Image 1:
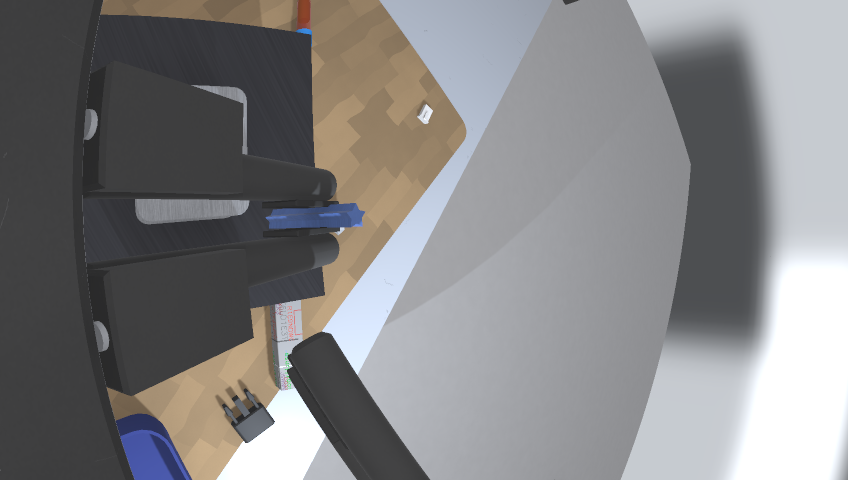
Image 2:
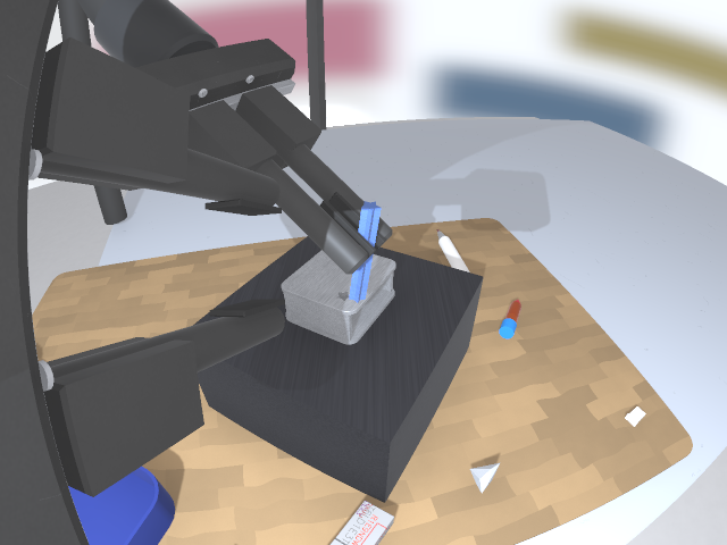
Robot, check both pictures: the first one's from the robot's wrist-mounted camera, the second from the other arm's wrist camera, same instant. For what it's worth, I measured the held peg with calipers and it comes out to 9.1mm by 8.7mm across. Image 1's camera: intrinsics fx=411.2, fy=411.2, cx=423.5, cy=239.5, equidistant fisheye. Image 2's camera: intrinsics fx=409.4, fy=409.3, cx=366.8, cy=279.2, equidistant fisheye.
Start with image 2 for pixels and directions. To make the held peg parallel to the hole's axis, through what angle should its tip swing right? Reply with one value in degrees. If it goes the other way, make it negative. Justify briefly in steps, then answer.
Tip at (356,297)
50 mm back along its center line: (368,222)
If it were straight, that would be at (355,215)
The difference has a component of 12.6 px right
At about 2.09 px/mm, that's 12.6 / 2.09 = 6.0 mm
Its back end leans asin(6.0 / 50) = 7° that way, so its tip points left
Answer: 7
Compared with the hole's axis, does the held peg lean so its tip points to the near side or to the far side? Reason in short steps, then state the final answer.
If it were straight, the held peg would be seen about 52° from end-on
It's seen about 46° from end-on
Its back end leans 52 - 46 = 6° to the near side, so its tip points to the far side
Answer: far side
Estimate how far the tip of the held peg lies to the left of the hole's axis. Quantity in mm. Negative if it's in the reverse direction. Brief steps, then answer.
Tip at (356,297), hole at (343,295)
Gap along the axis ≈ 17.7 mm
Pushed straight in, it lands at (357,321)
Its miss has a component of 12.6 px right
Scale that way ≈ 1.66 px/mm
Offset = 12.6 / 1.66 = 7.6 mm
Answer: -7.6
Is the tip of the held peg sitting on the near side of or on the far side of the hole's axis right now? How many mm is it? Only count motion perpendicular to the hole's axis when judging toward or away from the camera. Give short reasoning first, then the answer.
Image 2: tip at (356,297), hole at (343,295)
Image 1: tip at (273,219), hole at (222,188)
Let g be the gap along the axis, d the offset away from image 2's camera, and s the offset to the right in image 2
s ≈ 7.6 mm
In image 2 it looks -1.3 mm out along the axis: 0.79 g + 0.61 d - 0.01 s = -1.3
In image 1 it looks 23.7 mm across the axis (down is positive): -0.99 d - 0.14 s = 23.7
Solving: g = 17.8 mm, d = -25.0 mm
Answer: near side, 25.0 mm
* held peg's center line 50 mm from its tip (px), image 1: (340,216)
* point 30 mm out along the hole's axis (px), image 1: (238,180)
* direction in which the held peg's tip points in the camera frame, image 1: [-0.78, -0.01, 0.63]
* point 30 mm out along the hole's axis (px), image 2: (342,254)
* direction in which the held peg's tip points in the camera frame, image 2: [-0.13, 0.74, 0.66]
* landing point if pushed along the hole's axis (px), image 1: (261,221)
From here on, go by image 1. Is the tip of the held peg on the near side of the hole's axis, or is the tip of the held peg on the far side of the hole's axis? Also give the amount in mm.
far side, 15.6 mm
